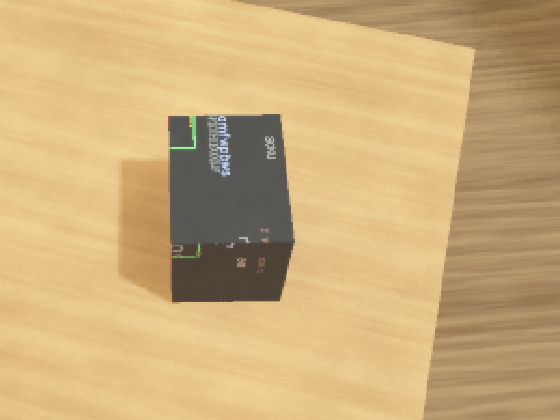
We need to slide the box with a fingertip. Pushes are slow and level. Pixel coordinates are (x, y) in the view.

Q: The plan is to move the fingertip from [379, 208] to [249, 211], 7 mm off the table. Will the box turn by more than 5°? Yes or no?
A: Yes
